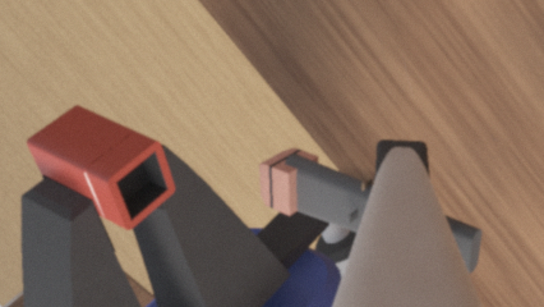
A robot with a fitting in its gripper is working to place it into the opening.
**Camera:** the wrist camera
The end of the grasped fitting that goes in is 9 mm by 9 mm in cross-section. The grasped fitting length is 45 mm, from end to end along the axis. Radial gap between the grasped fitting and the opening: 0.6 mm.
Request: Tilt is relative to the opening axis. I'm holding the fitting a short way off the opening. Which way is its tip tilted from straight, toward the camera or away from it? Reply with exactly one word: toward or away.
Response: away
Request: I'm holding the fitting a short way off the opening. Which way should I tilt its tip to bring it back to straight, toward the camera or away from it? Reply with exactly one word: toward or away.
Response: toward
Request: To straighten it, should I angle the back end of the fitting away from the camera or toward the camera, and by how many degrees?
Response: Away from the camera, 3 degrees
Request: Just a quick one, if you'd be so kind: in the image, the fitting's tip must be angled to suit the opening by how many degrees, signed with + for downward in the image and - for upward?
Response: -2°
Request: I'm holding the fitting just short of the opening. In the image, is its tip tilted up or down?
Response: Down
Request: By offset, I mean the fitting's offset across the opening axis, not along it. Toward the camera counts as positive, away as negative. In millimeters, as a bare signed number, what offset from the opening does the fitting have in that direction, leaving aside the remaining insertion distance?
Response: -5
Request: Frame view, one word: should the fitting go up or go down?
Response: down
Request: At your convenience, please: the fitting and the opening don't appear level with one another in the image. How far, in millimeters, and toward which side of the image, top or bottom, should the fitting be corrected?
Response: Toward the bottom, 13 mm
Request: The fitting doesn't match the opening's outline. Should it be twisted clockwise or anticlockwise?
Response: anticlockwise
